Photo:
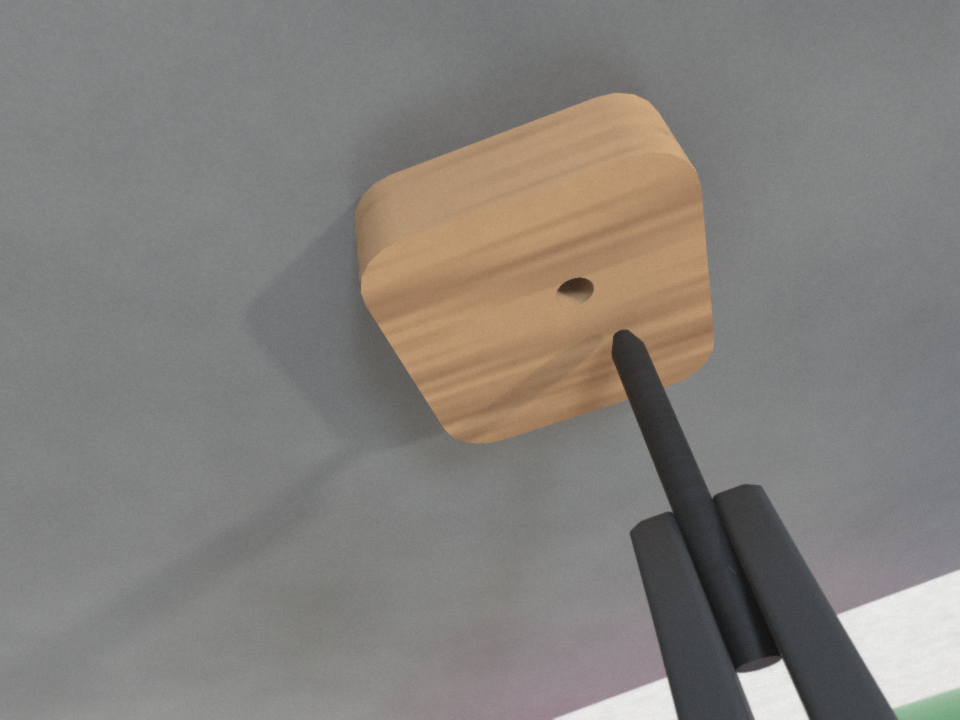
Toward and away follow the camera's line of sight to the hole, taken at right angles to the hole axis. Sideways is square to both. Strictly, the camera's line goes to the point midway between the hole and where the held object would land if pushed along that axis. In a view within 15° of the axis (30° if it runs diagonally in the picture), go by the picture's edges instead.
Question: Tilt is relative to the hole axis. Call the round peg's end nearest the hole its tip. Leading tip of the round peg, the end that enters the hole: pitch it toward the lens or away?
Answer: Away
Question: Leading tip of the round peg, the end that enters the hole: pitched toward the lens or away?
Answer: Toward the lens
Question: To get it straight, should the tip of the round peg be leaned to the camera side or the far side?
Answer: Lean it 2° to the far side.
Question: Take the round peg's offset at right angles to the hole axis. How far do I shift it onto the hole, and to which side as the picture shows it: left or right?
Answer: 4.4 mm to the left
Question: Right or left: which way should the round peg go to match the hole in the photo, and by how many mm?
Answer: Left, 4.4 mm
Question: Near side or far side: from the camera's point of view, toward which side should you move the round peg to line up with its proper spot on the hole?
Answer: Near side
